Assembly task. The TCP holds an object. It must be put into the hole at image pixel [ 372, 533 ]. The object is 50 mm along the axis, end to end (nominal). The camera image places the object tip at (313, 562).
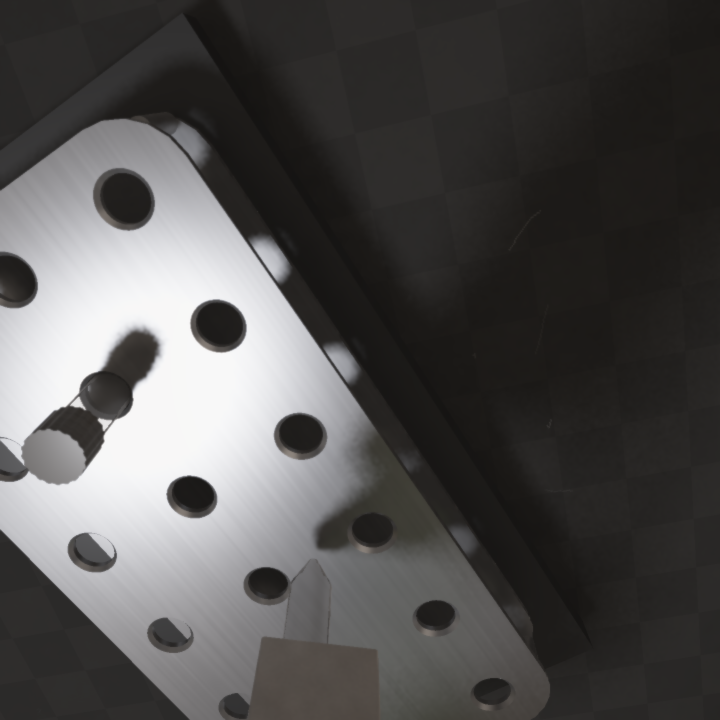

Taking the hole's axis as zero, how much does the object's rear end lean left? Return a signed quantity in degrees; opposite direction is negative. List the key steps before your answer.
Tip at (313, 562)
20 mm back along its center line: (307, 623)
If it were straight, that would be at (305, 621)
The difference has a component of 1.6 px right
At about 4.48 px/mm, that's 1.6 / 4.48 = 0.4 mm
Its rear end leans asin(0.4 / 20) = 1° that way, so its tip points left
So: -1
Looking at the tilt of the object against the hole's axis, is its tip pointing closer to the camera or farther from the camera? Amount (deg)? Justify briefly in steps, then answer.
If it were straight, the object would be seen about 39° from end-on
It's seen about 41° from end-on
Its rear end leans 41 - 39 = 2° farther from the camera, so its tip points closer to the camera
So: closer, 2 deg
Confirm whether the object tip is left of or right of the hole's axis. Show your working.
Tip at (313, 562), hole at (372, 533)
Gap along the axis ≈ 4.1 mm
Pushed straight in, it lands at (314, 551)
Its miss has a component of 56.5 px left
Scale that way ≈ 3.93 px/mm
Offset = 56.5 / 3.93 = 14.4 mm
So: left
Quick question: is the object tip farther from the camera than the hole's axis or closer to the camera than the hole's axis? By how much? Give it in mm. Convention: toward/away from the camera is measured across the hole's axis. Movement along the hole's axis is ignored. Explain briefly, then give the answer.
Tip at (313, 562), hole at (372, 533)
Gap along the axis ≈ 4.1 mm
Pushed straight in, it lands at (314, 551)
Its miss has a component of 22.1 px farther from the camera
Scale that way ≈ 3.22 px/mm
Offset = 22.1 / 3.22 = 6.9 mm
So: farther, 6.9 mm
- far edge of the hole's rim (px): (371, 550)
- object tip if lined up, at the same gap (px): (372, 543)
